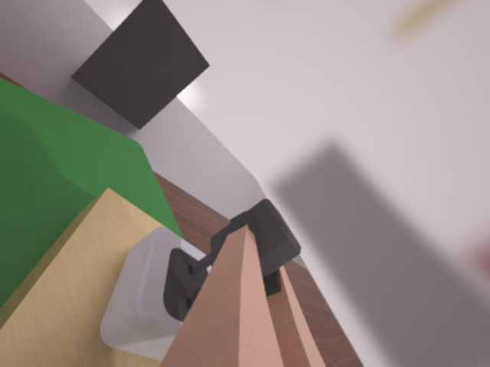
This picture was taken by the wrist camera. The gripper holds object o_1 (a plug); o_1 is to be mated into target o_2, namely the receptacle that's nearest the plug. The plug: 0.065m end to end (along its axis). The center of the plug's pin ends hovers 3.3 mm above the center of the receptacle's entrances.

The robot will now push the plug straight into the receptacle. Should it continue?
Not yet. Swing the plug's rear end 4° closer to the camera, pivoting on its tip. Roll it 5° counterclockwise, as seen from its rear end. Move the plug 0.9 mm up in the image and 0.8 mm closer to the camera. Then guide it straight in.
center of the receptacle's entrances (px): [190, 284]
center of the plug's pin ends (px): [195, 282]
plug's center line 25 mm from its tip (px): [228, 259]
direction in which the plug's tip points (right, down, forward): [-0.80, 0.60, 0.10]
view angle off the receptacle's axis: 54°
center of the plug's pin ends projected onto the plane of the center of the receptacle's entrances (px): [191, 285]
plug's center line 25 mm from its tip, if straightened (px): [227, 260]
